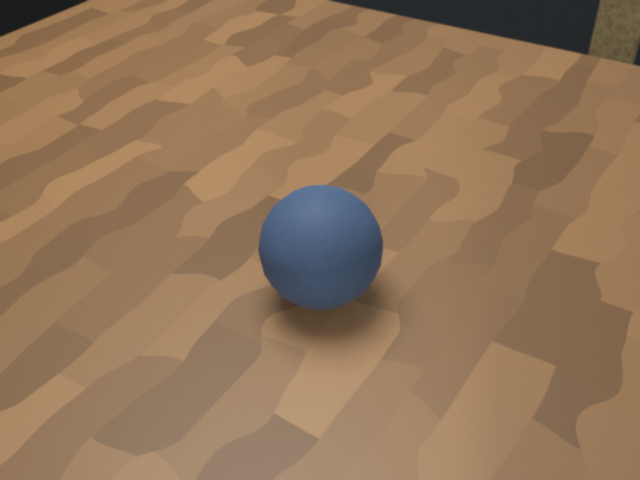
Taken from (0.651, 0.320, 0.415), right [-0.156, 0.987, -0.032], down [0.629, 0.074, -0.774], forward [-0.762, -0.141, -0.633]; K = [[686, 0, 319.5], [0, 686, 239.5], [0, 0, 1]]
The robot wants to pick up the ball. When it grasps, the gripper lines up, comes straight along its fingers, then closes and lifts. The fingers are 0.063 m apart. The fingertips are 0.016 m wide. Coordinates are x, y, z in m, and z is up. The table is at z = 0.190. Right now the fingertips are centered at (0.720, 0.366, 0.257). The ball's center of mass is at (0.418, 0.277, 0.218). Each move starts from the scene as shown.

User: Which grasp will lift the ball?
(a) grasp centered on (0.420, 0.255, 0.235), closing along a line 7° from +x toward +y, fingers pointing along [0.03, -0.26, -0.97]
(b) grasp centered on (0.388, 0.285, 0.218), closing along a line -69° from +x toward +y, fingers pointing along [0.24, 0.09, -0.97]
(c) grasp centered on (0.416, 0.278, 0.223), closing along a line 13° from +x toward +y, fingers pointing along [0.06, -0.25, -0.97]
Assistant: (c)
